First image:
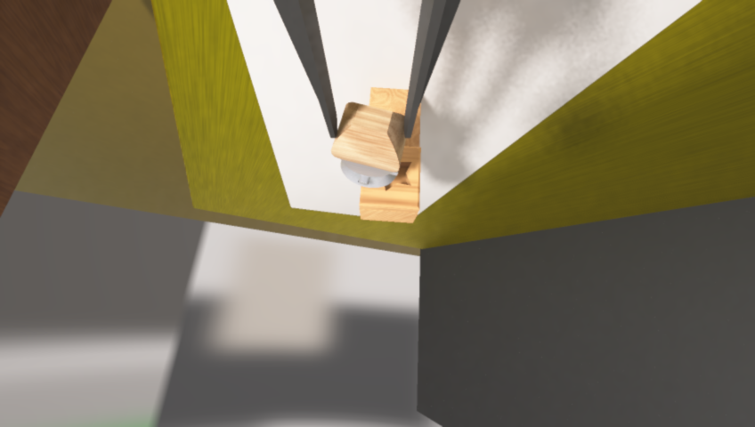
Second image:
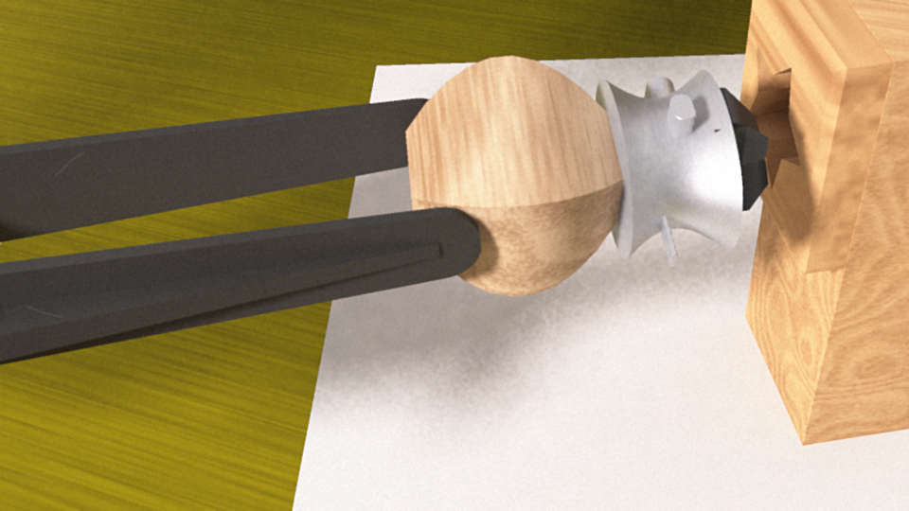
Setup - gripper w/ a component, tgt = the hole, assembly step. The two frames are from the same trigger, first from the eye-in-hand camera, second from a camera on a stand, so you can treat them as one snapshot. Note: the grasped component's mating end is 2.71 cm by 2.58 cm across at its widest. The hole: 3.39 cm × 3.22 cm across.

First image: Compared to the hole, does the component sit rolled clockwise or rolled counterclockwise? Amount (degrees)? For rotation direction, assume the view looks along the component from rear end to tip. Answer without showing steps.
Clockwise, 10°

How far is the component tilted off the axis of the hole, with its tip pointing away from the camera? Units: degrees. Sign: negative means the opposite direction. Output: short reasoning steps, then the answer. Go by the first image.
If it were straight, the component would be seen about 25° from end-on
It's seen about 23° from end-on
Its rear end leans 25 - 23 = 2° toward the camera, so its tip points away from the camera
Final answer: 2

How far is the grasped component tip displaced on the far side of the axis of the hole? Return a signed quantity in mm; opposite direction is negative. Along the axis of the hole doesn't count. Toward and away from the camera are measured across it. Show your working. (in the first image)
The first image: tip at [368, 172], hole at [393, 172]
The second image: tip at [758, 154], hole at [772, 117]
Let g be the gap along the axis, d the offset away from the first image's camera, and s the offset to the right in the first image
s ≈ -19.6 mm
In the first image it looks -3.4 mm out along the axis: 0.42 g + 0.9 d + 0.09 s = -3.4
In the second image it looks 3.6 mm out along the axis: 0.94 g + 0.21 d + 0.26 s = 3.6
Solving: g = 10.8 mm, d = -6.8 mm
Final answer: -6.8

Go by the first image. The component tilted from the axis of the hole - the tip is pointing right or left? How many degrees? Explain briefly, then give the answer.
Tip at [368, 172]
50 mm back along its center line: [371, 139]
If it were straight, that would be at [367, 136]
The difference has a component of 4.2 px right
At about 1.71 px/mm, that's 4.2 / 1.71 = 2.5 mm
Its rear end leans asin(2.5 / 50) = 3° that way, so its tip points left
Final answer: Left, 3°
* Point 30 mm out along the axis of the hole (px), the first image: [396, 154]
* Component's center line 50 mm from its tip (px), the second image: [516, 175]
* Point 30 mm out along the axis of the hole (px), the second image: [640, 136]
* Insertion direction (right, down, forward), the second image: [0.99, -0.15, 0.04]
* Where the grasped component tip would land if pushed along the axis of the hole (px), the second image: [809, 146]
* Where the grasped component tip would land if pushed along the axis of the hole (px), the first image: [368, 178]
